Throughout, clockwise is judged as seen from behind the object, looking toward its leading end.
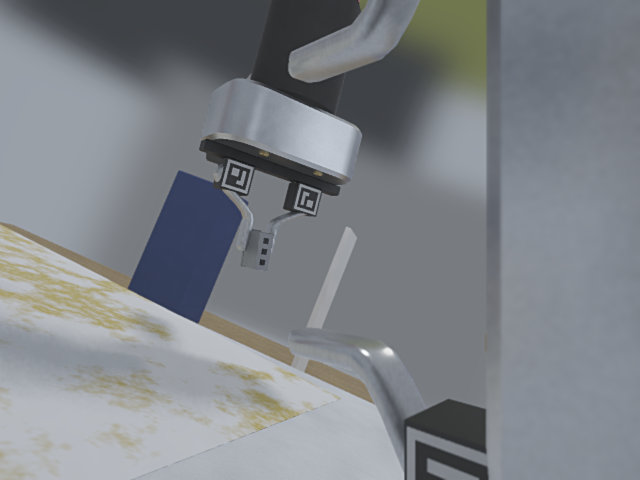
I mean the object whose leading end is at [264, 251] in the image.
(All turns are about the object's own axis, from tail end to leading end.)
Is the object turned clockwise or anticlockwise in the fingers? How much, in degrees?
Clockwise, 5 deg
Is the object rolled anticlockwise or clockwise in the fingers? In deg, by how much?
Clockwise, 5 deg
